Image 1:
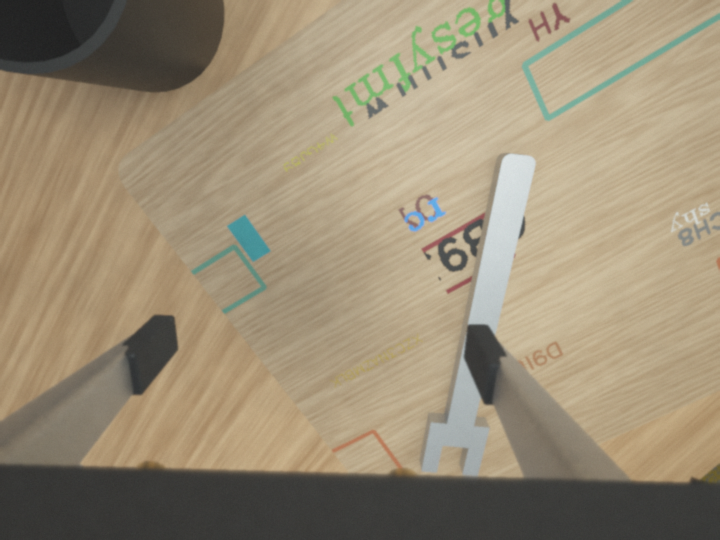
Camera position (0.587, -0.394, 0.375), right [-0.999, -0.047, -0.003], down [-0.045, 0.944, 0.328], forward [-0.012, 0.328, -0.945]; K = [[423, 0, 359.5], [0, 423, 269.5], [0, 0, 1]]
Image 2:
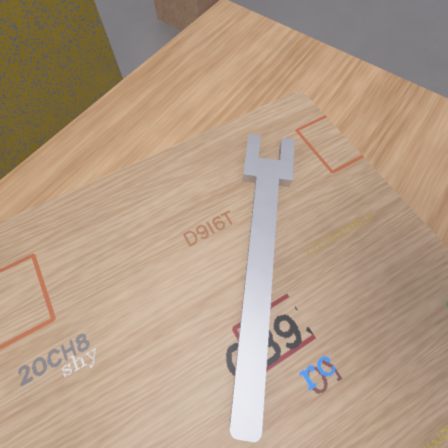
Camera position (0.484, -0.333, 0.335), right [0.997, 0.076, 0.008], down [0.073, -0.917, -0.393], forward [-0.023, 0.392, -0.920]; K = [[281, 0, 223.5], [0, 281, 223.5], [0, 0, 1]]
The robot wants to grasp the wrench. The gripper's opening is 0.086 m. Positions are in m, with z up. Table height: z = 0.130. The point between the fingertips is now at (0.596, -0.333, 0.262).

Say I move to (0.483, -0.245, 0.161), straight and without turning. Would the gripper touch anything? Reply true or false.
false

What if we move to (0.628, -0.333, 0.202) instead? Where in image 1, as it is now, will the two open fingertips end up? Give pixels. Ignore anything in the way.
(160, 264) and (359, 270)

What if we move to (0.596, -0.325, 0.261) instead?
(180, 354) and (461, 362)

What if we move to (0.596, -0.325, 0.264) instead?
(177, 359) and (462, 368)

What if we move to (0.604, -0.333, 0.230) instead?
(190, 291) and (423, 298)
